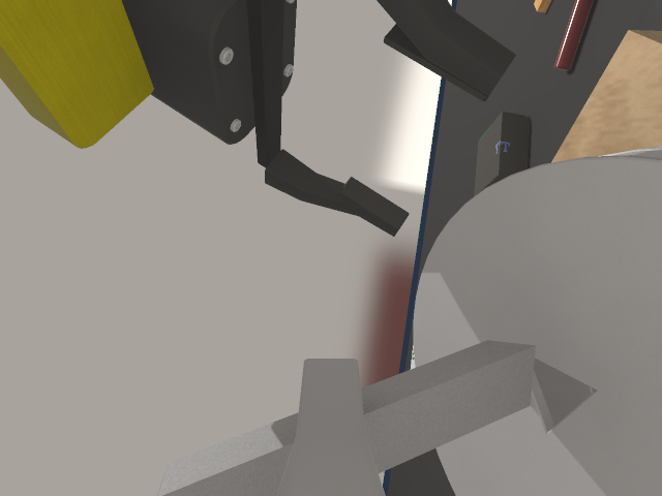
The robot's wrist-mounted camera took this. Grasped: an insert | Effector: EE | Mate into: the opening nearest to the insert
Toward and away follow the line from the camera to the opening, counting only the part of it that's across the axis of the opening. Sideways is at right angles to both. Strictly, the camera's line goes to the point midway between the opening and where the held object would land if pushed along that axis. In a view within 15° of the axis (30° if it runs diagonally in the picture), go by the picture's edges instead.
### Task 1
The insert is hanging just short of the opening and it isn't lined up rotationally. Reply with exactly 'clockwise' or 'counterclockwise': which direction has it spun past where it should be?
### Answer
counterclockwise
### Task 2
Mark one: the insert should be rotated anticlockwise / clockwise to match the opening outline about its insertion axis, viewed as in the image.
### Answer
clockwise
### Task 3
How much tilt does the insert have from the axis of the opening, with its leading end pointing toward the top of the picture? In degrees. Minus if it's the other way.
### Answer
0
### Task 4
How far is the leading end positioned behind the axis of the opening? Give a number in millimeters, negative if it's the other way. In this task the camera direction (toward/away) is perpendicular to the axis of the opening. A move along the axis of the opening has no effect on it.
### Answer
-7
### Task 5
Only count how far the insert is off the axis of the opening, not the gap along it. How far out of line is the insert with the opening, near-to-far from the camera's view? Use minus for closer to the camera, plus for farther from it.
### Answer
-7 mm
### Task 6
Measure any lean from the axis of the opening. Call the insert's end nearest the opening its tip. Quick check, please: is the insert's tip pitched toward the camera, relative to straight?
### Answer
Yes
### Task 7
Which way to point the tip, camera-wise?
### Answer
Away from the camera.
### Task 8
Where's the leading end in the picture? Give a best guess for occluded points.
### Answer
x=520, y=362
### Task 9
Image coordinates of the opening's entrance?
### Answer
x=549, y=390
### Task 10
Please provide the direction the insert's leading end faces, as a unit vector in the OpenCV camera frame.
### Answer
[0.93, -0.26, 0.27]
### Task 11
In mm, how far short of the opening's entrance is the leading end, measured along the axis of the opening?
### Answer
10 mm
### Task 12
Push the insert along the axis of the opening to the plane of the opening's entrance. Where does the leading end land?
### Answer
x=547, y=351
